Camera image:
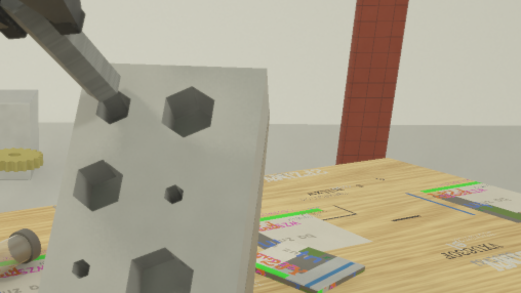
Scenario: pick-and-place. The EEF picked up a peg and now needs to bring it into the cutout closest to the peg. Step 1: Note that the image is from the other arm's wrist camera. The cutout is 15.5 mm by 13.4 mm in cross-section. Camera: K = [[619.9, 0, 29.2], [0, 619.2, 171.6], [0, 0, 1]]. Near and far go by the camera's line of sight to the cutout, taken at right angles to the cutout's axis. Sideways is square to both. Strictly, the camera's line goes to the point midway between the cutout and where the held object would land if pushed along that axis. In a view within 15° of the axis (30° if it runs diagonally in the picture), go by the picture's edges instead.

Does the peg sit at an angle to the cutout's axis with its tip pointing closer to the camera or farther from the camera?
Closer

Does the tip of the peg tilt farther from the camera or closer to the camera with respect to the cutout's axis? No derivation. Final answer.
Closer

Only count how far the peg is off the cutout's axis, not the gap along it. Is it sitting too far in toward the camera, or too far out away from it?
Too far out away from it

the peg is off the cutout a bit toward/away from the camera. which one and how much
away, 4.5 mm
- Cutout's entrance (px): (113, 106)
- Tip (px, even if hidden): (104, 86)
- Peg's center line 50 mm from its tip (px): (44, 19)
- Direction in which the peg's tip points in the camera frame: [0.50, 0.33, 0.80]
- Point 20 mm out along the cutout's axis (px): (100, 86)
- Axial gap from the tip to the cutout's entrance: 10.3 mm
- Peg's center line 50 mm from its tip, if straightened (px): (65, 20)
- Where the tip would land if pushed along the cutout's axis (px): (111, 96)
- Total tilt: 9°
